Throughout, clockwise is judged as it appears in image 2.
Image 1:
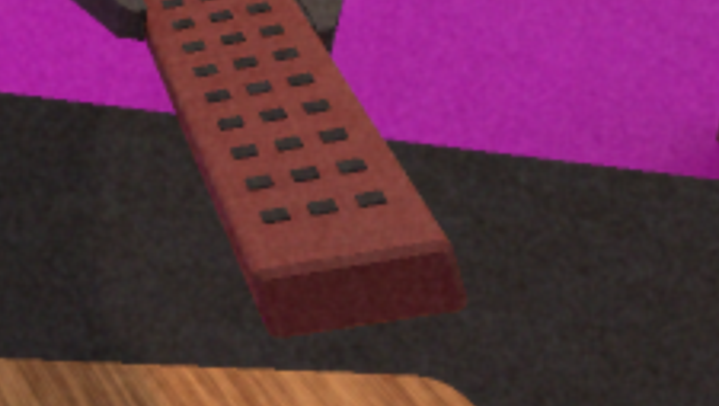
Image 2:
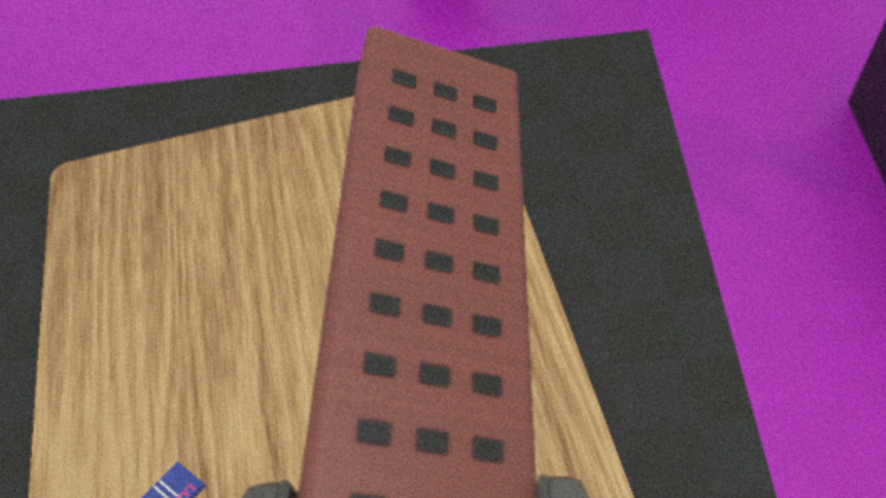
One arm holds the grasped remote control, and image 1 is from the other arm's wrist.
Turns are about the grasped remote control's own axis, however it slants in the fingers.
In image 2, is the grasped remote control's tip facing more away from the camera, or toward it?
away
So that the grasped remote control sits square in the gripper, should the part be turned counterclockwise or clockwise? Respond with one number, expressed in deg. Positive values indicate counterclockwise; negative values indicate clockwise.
21.3
